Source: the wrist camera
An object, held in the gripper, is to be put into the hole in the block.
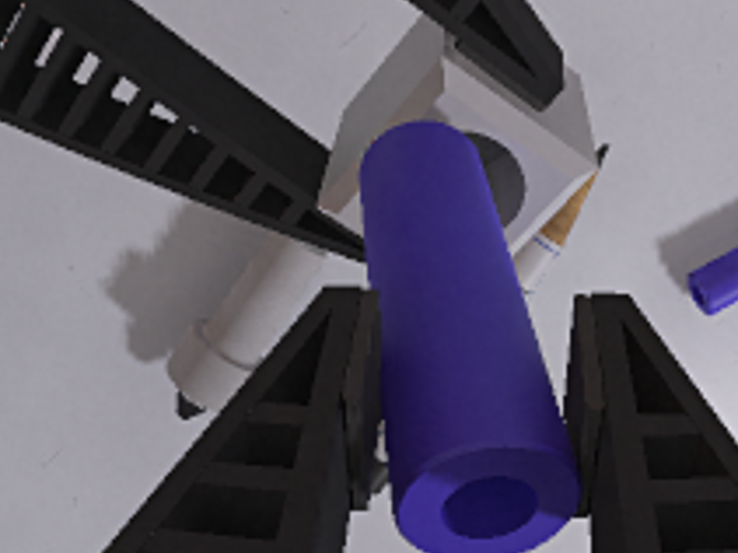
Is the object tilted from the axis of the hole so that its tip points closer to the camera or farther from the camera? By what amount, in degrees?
1° farther
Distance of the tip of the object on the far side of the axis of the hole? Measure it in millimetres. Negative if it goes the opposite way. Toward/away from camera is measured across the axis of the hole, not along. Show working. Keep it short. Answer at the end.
Tip at (420, 175), hole at (459, 189)
Gap along the axis ≈ 3.8 mm
Pushed straight in, it lands at (422, 159)
Its miss has a component of 26.2 px closer to the camera
Scale that way ≈ 6.82 px/mm
Offset = 26.2 / 6.82 = 3.8 mm
Final answer: -3.8
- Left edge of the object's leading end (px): (359, 174)
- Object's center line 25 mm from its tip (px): (445, 299)
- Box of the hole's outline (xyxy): [393, 130, 525, 243]
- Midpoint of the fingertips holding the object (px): (475, 349)
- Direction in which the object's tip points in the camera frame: [-0.14, -0.40, 0.91]
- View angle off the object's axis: 31°
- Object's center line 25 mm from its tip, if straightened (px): (406, 302)
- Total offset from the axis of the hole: 6.2 mm
